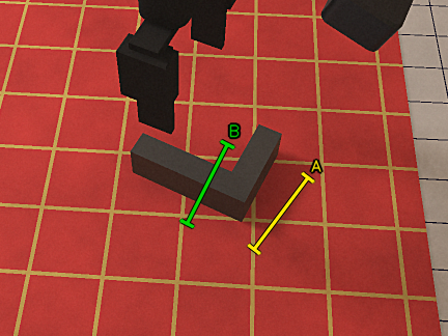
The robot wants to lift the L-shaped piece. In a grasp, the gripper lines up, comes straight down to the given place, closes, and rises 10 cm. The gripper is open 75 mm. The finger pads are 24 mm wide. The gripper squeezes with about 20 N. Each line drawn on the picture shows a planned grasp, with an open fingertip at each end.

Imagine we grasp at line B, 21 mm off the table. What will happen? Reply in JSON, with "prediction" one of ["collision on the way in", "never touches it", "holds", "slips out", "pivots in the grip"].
{"prediction": "holds"}
